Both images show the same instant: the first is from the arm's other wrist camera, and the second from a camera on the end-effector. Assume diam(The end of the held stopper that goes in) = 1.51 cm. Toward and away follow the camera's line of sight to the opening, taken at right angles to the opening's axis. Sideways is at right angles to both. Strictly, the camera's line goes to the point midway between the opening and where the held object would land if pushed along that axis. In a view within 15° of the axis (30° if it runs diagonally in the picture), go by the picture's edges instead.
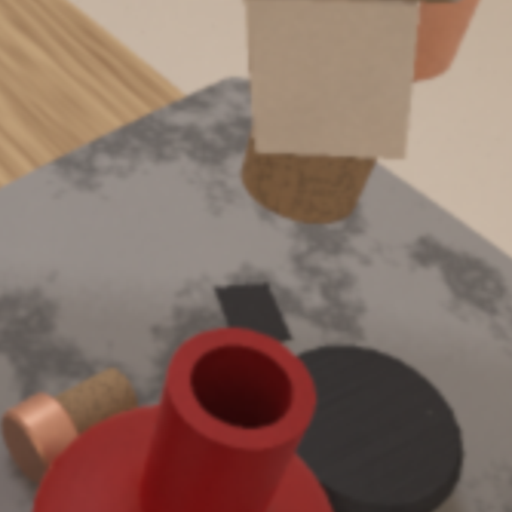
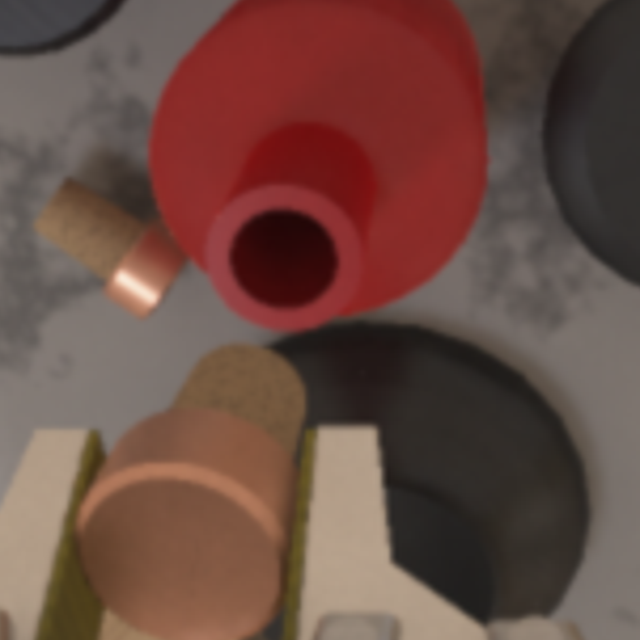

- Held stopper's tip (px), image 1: (299, 185)
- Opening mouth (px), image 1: (242, 385)
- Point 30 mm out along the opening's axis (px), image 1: (297, 235)
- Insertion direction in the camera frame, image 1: [-0.28, 0.57, 0.78]
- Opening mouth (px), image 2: (283, 259)
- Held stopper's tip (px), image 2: (245, 397)
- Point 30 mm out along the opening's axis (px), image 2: (252, 354)
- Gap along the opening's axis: 37.6 mm
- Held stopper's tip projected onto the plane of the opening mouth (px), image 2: (285, 271)
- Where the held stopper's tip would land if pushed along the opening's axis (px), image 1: (230, 383)

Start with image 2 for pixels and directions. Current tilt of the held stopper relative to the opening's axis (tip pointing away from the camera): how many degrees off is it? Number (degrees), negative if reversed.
-1

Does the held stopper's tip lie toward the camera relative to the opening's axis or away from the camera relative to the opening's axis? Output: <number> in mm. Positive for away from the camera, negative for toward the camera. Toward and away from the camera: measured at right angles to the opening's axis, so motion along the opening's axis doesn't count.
+1.7

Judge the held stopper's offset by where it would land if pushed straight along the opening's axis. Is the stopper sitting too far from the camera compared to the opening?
Yes

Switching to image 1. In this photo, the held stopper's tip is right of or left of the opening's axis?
Left
